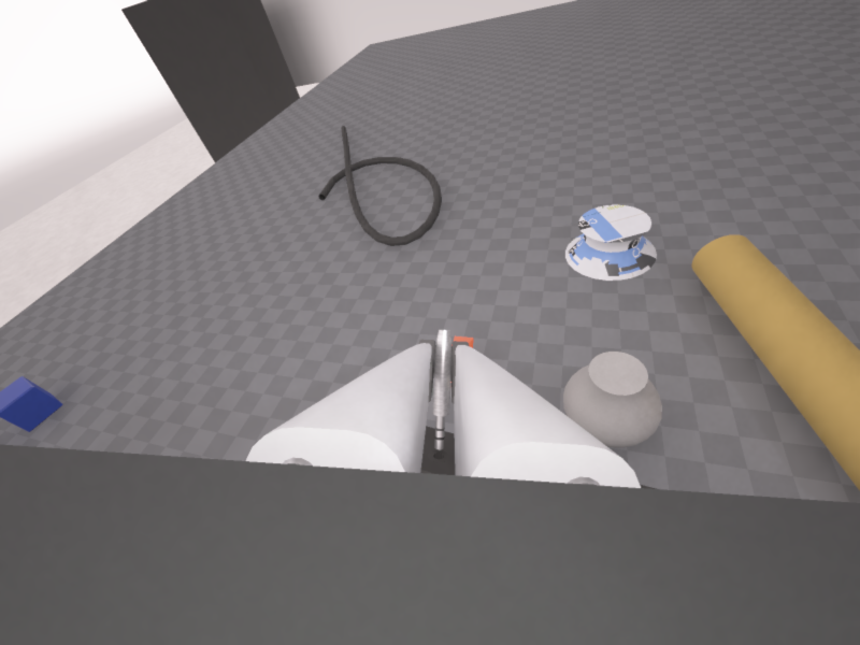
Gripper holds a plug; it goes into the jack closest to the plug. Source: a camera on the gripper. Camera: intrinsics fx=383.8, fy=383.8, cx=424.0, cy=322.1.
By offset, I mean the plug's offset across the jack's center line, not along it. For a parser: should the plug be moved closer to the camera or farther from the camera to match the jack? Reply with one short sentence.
It should be moved closer to the camera.
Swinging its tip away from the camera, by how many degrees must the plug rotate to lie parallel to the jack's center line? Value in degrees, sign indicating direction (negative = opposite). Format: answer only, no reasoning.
10
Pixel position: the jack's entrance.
[438, 456]
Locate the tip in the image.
[439, 449]
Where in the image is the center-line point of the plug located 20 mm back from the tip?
[441, 398]
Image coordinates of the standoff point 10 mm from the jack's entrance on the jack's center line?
[439, 432]
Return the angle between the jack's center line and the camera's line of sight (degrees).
56
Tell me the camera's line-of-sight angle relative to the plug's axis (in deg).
67
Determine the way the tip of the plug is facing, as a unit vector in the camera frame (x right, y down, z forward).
[-0.04, 1.00, 0.09]
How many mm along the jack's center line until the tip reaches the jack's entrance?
1.3 mm
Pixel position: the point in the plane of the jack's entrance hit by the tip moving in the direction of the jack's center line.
[439, 452]
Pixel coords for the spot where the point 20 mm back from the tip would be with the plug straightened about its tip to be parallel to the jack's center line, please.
[441, 401]
